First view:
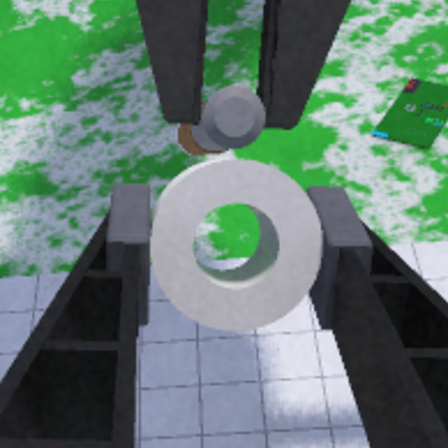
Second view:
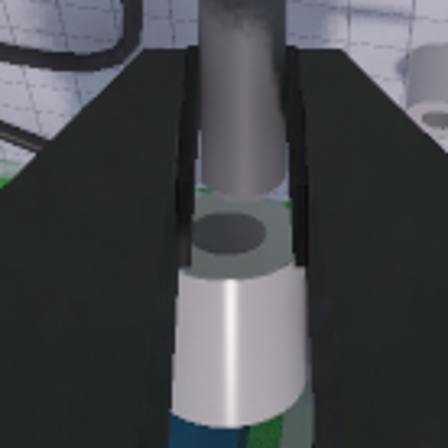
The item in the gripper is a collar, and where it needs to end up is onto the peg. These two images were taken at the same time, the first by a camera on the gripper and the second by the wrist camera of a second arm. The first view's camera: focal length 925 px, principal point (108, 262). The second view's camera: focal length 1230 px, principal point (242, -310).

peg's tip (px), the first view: (235, 117)

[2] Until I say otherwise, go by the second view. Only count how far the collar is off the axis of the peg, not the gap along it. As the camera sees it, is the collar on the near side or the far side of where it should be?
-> the far side
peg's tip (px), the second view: (242, 189)
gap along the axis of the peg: 16.2 mm

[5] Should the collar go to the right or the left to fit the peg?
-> It should go to the right.

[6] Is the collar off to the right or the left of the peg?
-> It's off to the left.
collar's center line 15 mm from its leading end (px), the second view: (227, 332)
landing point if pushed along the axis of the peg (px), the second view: (226, 122)
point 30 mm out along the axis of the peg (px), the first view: (255, 107)
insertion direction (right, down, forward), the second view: [0.00, -0.99, -0.10]
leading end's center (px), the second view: (227, 232)
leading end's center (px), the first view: (223, 233)
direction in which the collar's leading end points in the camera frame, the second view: [0.00, -0.99, -0.10]
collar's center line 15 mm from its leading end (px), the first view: (231, 242)

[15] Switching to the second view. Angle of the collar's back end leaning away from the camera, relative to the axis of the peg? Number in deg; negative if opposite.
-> 0
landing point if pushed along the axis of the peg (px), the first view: (215, 225)
